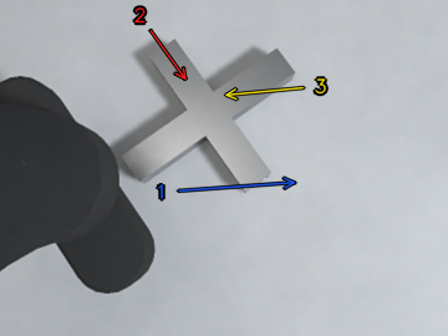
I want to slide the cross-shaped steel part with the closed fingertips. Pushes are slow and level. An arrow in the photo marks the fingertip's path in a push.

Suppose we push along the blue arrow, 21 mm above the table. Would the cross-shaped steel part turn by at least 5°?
Yes.
